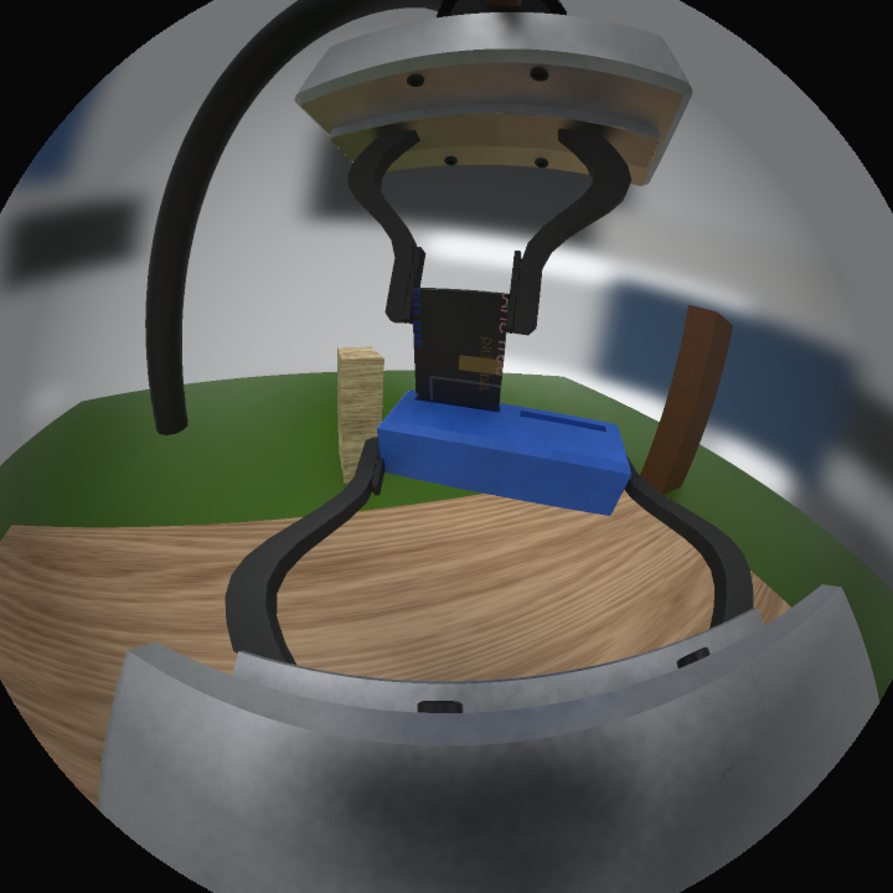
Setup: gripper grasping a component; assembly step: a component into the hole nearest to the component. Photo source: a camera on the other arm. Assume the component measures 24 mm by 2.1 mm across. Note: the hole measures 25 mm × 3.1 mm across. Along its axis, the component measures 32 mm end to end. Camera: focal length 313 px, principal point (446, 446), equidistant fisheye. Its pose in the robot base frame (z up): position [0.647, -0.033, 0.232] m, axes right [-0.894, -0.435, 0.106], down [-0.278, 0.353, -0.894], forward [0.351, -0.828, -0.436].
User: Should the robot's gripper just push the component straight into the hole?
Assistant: Yes. It's lined up and straight, so push it straight in.

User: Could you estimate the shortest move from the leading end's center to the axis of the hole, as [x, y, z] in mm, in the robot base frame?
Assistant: [0.0, 0.0, 0.0]

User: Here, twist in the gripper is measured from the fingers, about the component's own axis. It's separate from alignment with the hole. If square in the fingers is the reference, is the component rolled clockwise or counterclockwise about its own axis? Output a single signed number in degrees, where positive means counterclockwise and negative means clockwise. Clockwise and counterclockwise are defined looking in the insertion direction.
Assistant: 0

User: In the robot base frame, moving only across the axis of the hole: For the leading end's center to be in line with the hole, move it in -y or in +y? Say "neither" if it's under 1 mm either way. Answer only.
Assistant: neither

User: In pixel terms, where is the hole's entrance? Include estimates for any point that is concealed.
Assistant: (456, 403)

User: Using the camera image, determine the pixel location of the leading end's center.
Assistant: (456, 402)

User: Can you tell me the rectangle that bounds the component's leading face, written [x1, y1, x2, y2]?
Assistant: [416, 395, 499, 411]

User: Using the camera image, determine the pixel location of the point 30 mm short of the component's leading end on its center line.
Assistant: (459, 297)

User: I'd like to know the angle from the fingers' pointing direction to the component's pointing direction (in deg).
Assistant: 28 degrees

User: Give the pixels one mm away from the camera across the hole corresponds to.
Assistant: 1.7

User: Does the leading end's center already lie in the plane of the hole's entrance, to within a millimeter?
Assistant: Yes

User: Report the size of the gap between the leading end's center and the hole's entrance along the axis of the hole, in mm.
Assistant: 0.1 mm

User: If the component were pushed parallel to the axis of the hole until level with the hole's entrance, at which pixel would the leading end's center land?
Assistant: (456, 403)

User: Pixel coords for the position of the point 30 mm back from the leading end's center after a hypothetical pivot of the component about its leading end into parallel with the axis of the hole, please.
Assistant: (459, 297)

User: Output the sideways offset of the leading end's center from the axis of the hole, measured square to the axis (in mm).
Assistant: 0.0 mm
